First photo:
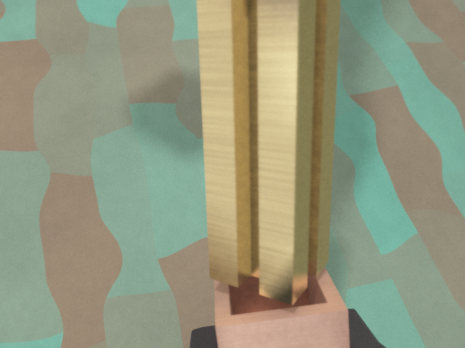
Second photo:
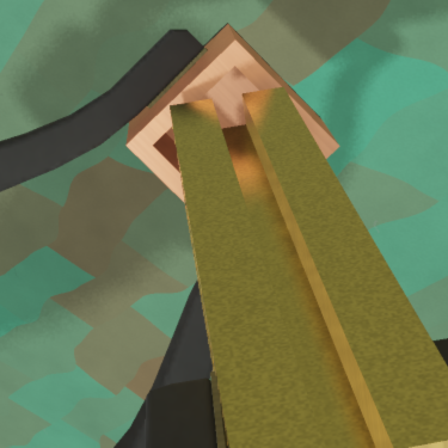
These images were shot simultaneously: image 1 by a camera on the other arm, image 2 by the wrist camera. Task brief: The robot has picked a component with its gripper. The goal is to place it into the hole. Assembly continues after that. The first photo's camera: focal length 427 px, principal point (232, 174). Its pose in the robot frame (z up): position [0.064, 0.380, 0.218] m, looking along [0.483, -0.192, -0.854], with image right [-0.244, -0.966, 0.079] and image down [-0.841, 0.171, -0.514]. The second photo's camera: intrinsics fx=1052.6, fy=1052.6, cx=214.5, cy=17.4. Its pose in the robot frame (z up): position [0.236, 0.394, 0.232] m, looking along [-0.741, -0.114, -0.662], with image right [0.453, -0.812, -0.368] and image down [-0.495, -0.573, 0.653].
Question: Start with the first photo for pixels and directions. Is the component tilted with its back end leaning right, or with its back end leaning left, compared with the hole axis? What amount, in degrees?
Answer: 5° right

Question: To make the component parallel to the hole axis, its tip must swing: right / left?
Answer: Right

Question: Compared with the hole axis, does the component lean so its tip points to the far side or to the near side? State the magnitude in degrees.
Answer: 1° to the far side

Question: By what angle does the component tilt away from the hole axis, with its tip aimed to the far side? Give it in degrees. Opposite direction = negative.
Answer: 1

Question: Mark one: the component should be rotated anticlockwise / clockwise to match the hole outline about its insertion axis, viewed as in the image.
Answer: anticlockwise

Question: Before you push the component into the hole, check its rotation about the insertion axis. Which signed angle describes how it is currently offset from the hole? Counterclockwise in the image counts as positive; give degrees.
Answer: -36°

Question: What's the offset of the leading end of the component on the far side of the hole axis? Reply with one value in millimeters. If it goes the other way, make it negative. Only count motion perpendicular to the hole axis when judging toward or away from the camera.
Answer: 0.0

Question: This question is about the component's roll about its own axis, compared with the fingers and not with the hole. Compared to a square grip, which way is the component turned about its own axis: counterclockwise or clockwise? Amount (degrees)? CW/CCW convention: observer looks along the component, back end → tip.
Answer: 0°

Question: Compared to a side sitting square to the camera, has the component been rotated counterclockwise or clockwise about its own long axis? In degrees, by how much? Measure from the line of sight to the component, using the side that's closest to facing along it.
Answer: 27° clockwise

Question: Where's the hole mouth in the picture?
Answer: (272, 283)

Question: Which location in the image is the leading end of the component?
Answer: (270, 269)

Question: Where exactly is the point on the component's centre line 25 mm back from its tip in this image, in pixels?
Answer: (270, 164)

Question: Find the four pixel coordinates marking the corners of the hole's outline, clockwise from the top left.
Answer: (226, 267), (306, 257), (327, 302), (230, 315)

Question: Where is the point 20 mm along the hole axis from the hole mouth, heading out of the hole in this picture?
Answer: (264, 202)

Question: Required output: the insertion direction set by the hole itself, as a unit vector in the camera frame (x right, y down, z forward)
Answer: [0.11, 0.95, 0.28]

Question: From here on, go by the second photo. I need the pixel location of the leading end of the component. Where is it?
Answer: (234, 150)

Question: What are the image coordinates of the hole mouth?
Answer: (233, 145)

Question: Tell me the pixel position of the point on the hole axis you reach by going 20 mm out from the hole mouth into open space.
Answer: (241, 177)

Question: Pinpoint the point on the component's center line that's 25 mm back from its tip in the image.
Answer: (252, 204)

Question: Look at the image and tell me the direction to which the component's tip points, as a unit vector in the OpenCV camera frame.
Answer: [-0.09, -0.20, 0.97]

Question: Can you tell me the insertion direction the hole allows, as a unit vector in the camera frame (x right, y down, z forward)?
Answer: [-0.05, -0.13, 0.99]

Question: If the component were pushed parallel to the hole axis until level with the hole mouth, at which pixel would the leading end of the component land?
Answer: (233, 145)

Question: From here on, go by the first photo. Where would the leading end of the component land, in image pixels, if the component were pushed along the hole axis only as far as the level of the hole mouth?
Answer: (272, 283)
